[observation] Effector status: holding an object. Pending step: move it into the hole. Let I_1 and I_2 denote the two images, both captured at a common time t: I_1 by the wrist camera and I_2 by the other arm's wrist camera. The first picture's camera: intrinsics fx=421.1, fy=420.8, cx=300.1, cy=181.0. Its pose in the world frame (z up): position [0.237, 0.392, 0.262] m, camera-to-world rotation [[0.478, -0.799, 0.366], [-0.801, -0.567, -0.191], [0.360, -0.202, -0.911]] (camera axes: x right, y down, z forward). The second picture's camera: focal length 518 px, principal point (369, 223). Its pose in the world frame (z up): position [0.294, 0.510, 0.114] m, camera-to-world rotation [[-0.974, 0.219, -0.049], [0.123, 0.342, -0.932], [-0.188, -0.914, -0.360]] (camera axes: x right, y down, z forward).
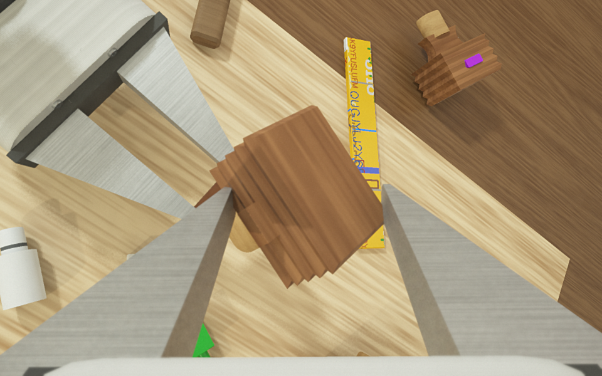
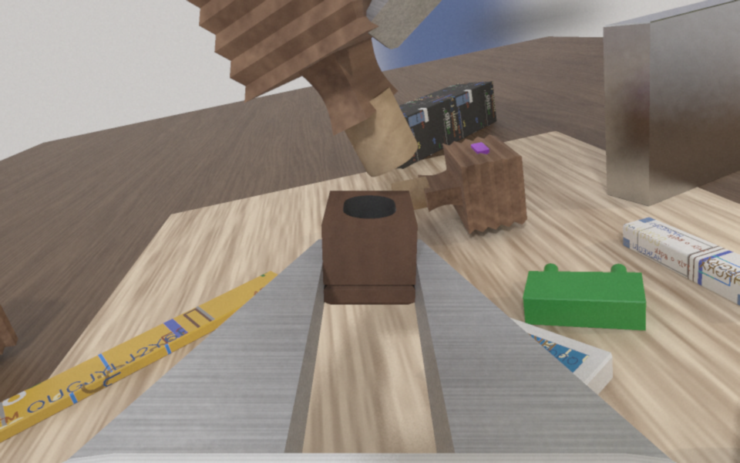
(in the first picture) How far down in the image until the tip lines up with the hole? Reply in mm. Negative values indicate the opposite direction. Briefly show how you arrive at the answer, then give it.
Tip at (241, 231), hole at (237, 208)
Gap along the axis ≈ 11.5 mm
Pushed straight in, it lands at (238, 229)
Its miss has a component of 20.7 px down in the image
Scale that way ≈ 2.1 px/mm
Offset = 20.7 / 2.1 = 9.9 mm
Answer: -9.9

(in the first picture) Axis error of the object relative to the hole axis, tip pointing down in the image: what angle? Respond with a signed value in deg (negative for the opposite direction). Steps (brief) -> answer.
Tip at (241, 231)
50 mm back along its center line: (303, 193)
If it were straight, that would be at (260, 241)
The difference has a component of 46.8 px up in the image
At about 2.87 px/mm, that's 46.8 / 2.87 = 16.3 mm
Its rear end leans asin(16.3 / 50) = 19° that way, so its tip points down in the image
Answer: 19

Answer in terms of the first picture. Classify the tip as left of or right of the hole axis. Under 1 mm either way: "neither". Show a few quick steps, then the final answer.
Tip at (241, 231), hole at (237, 208)
Gap along the axis ≈ 11.5 mm
Pushed straight in, it lands at (238, 229)
Its miss has a component of 0.6 px right
Scale that way ≈ 2.1 px/mm
Offset = 0.6 / 2.1 = 0.3 mm
Answer: neither

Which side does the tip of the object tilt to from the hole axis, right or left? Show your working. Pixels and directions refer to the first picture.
Tip at (241, 231)
50 mm back along its center line: (303, 193)
If it were straight, that would be at (260, 241)
The difference has a component of 47.3 px right
At about 2.79 px/mm, that's 47.3 / 2.79 = 17.0 mm
Its rear end leans asin(17.0 / 50) = 20° that way, so its tip points left
Answer: Left

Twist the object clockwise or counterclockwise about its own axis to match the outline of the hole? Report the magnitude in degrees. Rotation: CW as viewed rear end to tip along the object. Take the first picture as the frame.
Counterclockwise, 17°

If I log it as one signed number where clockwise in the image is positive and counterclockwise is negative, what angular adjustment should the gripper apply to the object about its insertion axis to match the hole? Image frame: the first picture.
-17°
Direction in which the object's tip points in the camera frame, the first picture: [-0.56, 0.36, 0.74]
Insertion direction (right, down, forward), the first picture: [-0.26, 0.05, 0.96]
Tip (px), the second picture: (394, 161)
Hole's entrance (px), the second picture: (369, 206)
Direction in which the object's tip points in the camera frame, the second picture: [0.47, 0.84, 0.26]
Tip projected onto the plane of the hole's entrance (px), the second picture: (393, 199)

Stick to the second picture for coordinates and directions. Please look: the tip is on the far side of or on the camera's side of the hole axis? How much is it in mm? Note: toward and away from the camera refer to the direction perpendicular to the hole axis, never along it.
Far side, 6.8 mm

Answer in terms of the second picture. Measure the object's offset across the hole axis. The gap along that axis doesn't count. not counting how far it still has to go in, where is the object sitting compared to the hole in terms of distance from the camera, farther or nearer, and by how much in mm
farther, 6.8 mm
